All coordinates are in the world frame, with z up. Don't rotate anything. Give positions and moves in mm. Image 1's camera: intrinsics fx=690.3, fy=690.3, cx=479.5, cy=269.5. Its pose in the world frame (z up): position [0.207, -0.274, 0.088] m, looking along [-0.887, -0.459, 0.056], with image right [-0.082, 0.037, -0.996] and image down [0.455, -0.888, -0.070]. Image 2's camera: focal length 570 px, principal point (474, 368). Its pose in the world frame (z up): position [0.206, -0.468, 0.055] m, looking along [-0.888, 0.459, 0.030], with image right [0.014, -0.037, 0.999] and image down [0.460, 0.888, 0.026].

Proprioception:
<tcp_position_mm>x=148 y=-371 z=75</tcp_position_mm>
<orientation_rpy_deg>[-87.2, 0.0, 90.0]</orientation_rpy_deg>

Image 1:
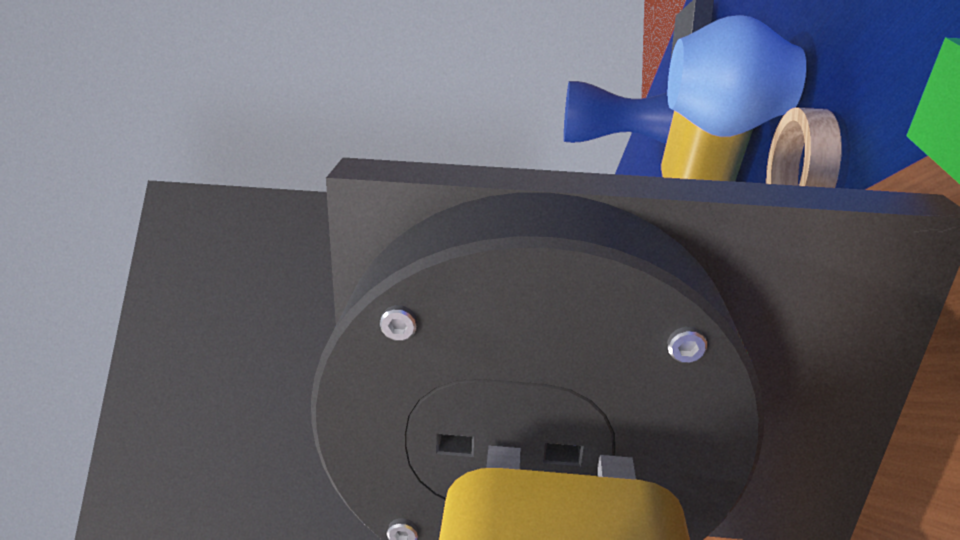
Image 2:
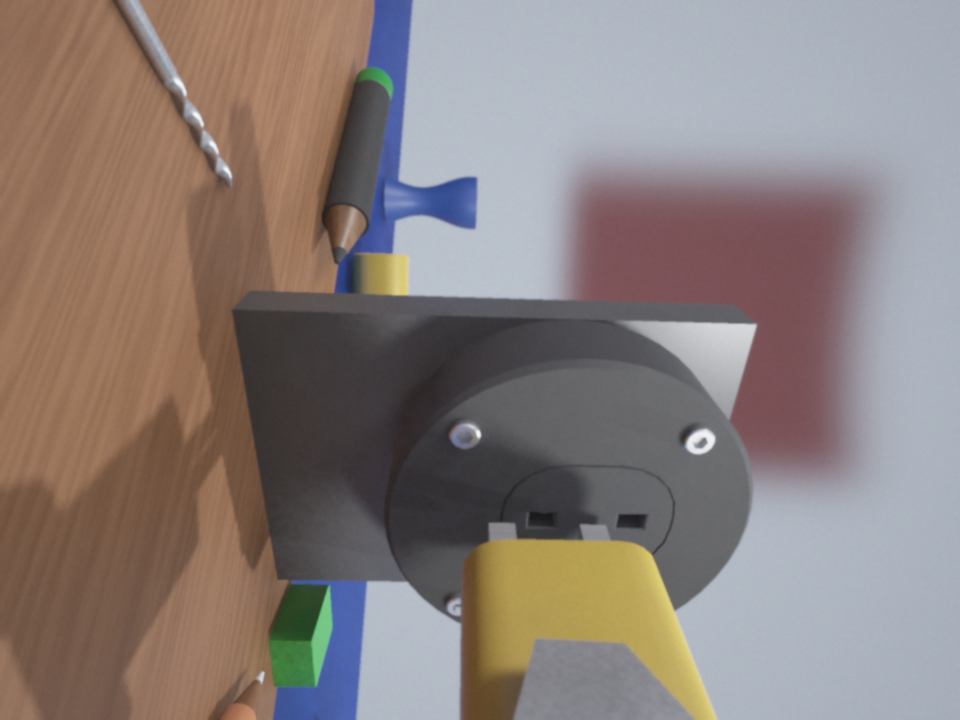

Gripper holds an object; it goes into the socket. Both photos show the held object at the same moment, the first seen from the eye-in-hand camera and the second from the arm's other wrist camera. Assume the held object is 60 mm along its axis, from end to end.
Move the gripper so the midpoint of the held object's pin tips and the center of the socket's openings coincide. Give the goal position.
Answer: x=146 y=-372 z=85
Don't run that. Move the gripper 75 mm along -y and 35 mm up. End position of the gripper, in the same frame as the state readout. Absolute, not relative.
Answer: x=148 y=-446 z=110
